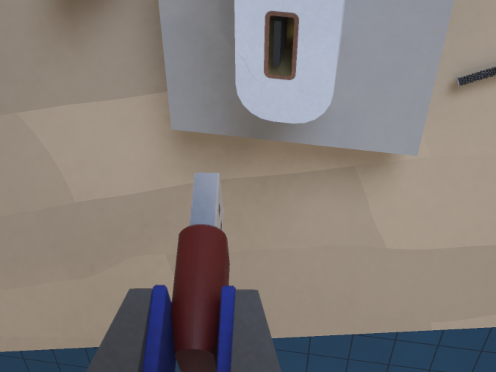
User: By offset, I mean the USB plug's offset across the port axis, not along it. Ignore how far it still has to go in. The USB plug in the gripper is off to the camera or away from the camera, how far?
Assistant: Away from the camera, 16.9 mm.
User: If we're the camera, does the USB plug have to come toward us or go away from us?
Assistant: toward us
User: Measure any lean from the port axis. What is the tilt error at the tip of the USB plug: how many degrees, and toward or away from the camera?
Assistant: 12° toward the camera
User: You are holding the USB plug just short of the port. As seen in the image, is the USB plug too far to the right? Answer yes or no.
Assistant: No
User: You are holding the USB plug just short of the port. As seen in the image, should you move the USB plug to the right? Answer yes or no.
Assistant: Yes
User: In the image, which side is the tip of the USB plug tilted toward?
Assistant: Left
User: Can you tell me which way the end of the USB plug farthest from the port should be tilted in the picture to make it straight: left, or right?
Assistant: Left
